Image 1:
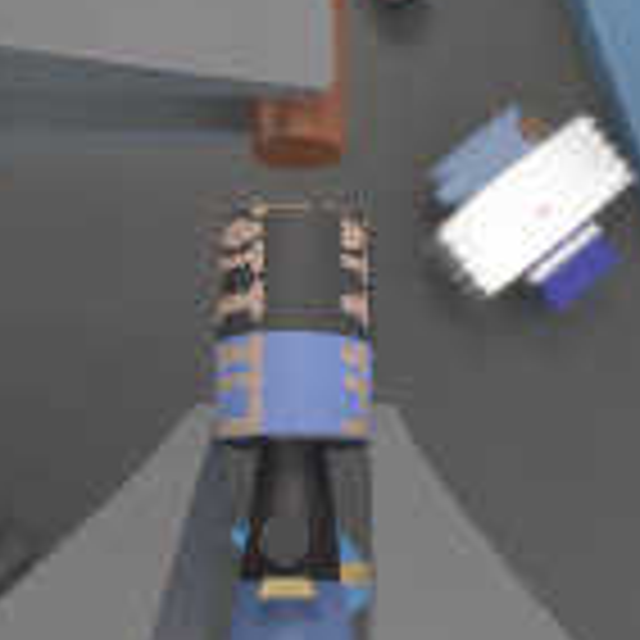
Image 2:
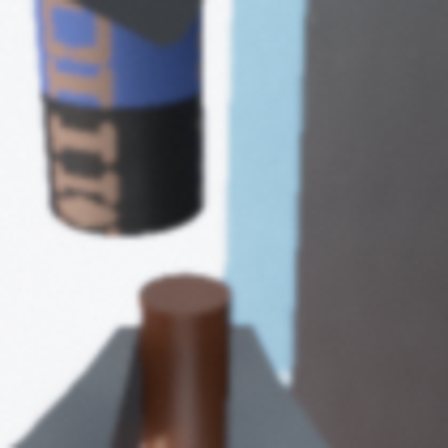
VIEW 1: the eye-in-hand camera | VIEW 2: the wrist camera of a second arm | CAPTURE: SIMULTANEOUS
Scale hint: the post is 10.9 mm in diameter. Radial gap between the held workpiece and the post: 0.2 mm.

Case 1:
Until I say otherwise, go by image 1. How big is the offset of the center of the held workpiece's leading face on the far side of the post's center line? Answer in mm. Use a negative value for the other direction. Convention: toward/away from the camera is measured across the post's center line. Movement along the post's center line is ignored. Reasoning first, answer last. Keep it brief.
Image 1: leading end at (295, 227), post at (298, 154)
Image 2: leading end at (127, 208), post at (184, 291)
Let g be the gap along the axis, d the offset away from image 1's camera, and s the offset to the right in image 1
s ≈ -0.3 mm
In image 1 it looks 7.9 mm out along the axis: 0.93 g + 0.35 d = 7.9
In image 2 it looks -6.1 mm across the axis (right is positive): 0.97 d - 0.23 s = -6.1
Solving: g = 10.9 mm, d = -6.4 mm
=> -6.4
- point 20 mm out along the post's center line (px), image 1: (296, 320)
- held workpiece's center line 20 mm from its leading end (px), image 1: (293, 405)
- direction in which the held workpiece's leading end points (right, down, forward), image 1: [0.01, -0.99, 0.13]
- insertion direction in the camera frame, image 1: [0.01, -0.99, 0.13]
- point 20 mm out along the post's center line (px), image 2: (182, 120)
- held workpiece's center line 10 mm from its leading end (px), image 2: (123, 117)
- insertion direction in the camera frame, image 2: [-0.01, 0.86, 0.51]
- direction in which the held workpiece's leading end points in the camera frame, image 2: [-0.01, 0.86, 0.51]
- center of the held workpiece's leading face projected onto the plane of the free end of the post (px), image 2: (131, 298)
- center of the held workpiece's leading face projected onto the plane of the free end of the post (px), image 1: (296, 133)
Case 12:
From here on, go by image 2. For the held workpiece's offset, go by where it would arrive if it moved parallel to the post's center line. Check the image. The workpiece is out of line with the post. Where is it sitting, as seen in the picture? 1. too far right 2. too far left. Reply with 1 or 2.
2
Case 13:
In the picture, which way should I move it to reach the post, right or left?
right
